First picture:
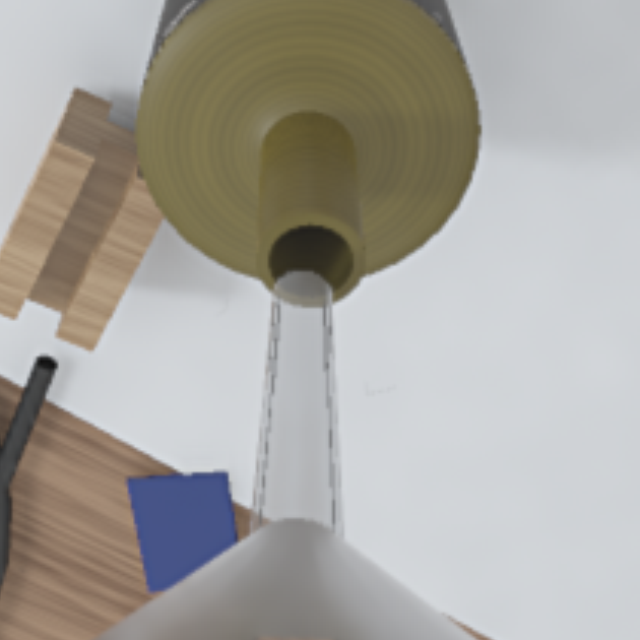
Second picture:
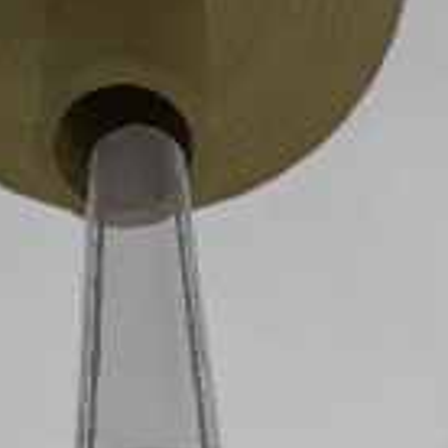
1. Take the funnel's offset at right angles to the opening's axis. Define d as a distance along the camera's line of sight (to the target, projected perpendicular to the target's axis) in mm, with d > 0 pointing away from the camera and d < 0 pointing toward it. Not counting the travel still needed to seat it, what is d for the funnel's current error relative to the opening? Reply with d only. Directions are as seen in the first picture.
1

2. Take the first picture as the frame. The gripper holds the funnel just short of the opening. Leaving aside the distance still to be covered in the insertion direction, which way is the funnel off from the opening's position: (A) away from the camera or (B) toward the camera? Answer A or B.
A

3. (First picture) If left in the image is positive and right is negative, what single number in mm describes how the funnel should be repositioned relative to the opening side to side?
-1 mm

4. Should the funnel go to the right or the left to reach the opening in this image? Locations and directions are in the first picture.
The right
